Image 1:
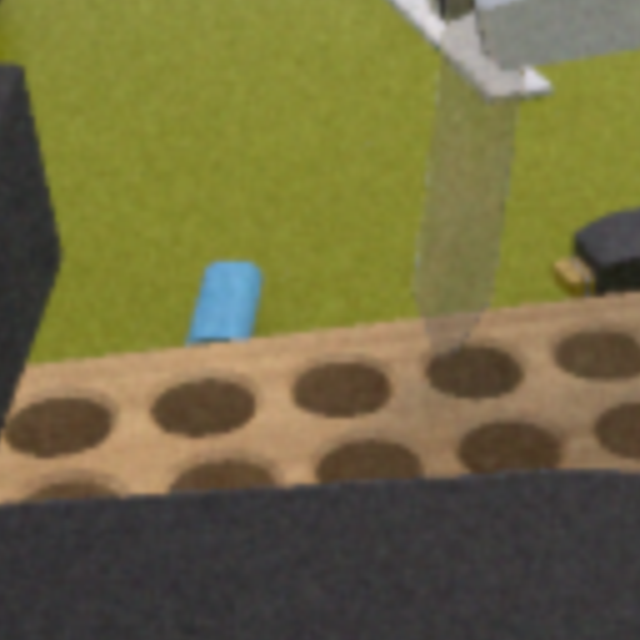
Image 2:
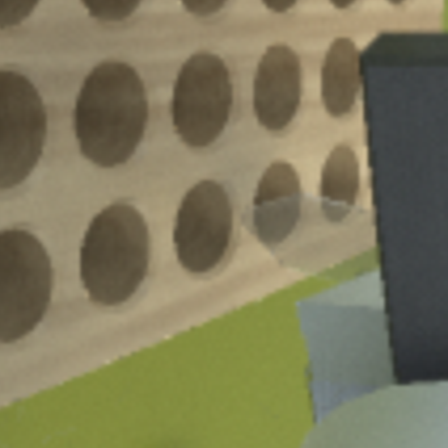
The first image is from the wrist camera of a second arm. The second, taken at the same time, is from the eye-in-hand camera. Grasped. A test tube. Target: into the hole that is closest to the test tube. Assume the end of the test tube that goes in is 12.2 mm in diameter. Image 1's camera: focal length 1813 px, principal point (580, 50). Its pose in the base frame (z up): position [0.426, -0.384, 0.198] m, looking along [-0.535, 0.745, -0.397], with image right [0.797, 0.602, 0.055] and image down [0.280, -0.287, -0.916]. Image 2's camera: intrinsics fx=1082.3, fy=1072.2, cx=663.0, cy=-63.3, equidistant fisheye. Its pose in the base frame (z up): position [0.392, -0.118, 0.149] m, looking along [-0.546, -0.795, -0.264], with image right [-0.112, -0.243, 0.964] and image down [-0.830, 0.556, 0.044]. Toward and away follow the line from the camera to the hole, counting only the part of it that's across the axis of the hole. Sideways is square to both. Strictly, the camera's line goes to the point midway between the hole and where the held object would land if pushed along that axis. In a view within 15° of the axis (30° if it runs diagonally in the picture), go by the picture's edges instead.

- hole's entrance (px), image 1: (474, 366)
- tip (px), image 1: (443, 356)
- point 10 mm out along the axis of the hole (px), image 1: (476, 310)
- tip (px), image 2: (246, 216)
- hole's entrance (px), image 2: (209, 228)
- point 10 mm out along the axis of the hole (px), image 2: (259, 239)
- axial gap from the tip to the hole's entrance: 3.6 mm
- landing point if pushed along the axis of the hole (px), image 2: (229, 213)
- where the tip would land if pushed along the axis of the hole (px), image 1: (443, 376)
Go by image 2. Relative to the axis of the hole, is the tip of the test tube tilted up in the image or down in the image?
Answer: up
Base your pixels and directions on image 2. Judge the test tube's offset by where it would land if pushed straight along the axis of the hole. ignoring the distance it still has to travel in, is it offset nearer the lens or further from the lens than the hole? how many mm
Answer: further from the lens, 4.6 mm
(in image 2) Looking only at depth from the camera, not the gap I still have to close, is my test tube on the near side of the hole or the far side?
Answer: It's on the far side.
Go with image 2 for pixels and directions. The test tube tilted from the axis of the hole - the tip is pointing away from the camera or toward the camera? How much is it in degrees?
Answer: 5 degrees away
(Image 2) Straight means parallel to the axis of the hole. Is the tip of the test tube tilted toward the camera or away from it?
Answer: away
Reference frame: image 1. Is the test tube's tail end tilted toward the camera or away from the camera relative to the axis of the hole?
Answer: away
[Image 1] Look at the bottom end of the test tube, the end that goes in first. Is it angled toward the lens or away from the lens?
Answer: toward
